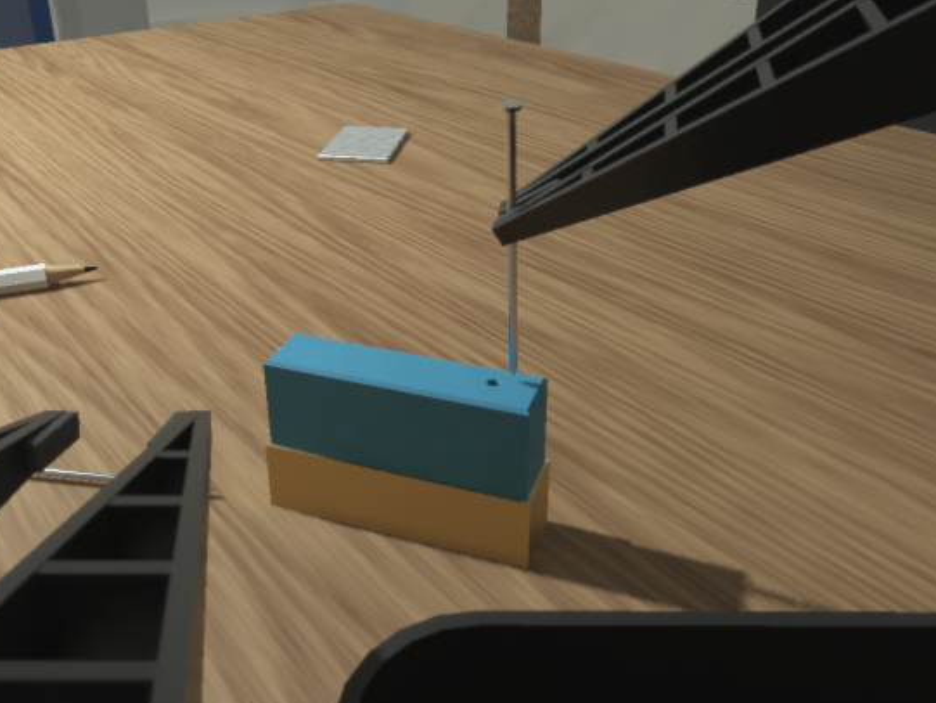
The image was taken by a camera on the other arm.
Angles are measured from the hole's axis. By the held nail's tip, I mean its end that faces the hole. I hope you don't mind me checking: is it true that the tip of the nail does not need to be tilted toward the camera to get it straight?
No
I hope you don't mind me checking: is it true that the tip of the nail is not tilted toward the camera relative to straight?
Yes
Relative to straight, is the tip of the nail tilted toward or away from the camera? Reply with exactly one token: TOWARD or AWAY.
AWAY
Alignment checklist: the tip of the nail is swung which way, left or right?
right
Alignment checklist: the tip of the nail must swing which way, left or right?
left
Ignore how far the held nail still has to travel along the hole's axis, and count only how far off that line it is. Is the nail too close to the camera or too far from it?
Too far
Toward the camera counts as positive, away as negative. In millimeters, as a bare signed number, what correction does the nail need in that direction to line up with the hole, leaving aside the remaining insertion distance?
1.2
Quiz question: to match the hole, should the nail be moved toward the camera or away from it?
Toward it
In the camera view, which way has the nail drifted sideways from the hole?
To the right
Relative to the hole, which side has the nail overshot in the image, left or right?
Right
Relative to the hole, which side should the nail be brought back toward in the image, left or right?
Left
